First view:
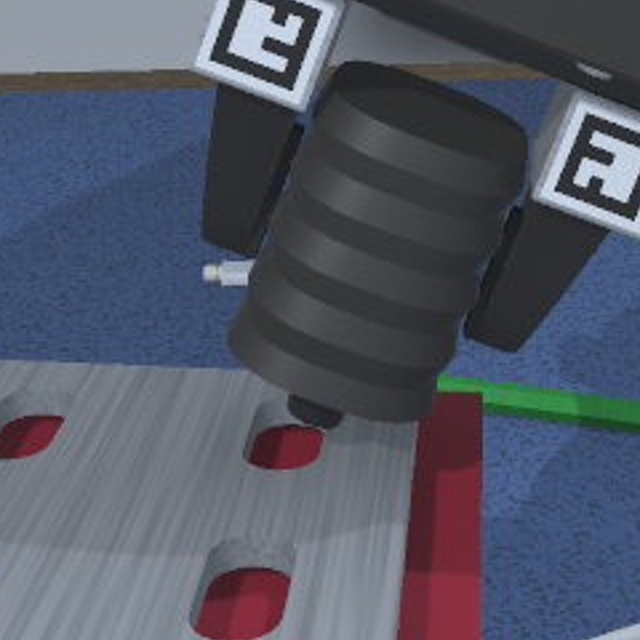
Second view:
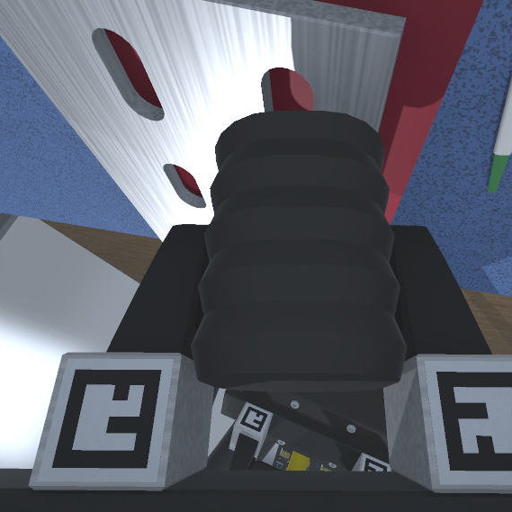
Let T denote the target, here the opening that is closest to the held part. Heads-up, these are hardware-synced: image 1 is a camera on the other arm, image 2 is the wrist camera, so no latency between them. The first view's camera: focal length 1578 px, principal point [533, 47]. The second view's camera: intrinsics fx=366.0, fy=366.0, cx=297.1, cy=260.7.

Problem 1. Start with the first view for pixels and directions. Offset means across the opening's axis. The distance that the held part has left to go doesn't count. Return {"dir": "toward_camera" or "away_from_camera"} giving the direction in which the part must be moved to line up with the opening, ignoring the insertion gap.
{"dir": "away_from_camera"}
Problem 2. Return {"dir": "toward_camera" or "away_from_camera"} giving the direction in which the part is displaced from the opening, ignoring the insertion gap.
{"dir": "toward_camera"}
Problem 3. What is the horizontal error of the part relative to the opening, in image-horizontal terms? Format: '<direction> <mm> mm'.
right 4.7 mm
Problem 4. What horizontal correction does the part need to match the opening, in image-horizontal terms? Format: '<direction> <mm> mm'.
left 4.7 mm
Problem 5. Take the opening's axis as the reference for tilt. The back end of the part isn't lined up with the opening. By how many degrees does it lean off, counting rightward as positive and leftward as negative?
+18°
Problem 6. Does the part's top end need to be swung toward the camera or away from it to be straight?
The top end needs to be swung away from the camera.
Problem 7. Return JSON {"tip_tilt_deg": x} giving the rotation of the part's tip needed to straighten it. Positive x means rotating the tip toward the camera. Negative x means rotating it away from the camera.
{"tip_tilt_deg": 3}
